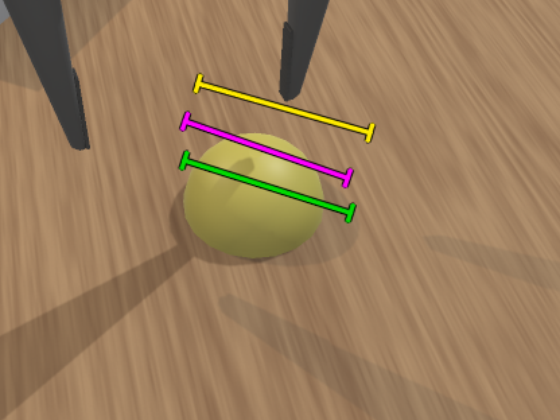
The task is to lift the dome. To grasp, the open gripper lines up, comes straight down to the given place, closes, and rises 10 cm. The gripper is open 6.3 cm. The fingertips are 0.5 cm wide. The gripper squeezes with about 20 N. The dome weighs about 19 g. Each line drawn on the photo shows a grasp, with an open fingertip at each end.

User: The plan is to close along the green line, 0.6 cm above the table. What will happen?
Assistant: It's held firmly, and lifts cleanly.
